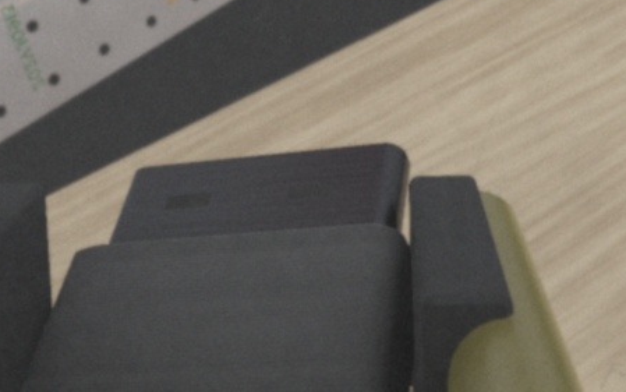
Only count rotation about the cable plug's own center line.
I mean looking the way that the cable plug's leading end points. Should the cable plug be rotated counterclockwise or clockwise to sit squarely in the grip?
clockwise

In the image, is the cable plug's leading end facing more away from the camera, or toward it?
away

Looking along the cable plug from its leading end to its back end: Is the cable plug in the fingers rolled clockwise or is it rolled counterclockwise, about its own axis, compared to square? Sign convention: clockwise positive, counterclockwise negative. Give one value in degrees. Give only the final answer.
+15.7

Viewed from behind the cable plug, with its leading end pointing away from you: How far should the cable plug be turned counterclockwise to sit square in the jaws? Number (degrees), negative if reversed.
-15.7
